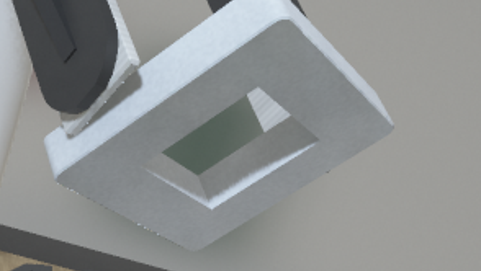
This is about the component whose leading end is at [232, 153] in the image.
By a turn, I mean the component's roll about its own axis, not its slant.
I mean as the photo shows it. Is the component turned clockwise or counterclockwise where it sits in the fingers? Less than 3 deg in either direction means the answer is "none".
Clockwise

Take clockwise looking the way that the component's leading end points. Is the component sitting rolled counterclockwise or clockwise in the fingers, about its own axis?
Counterclockwise

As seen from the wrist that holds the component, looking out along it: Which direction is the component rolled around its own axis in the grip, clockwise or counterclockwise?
Counterclockwise
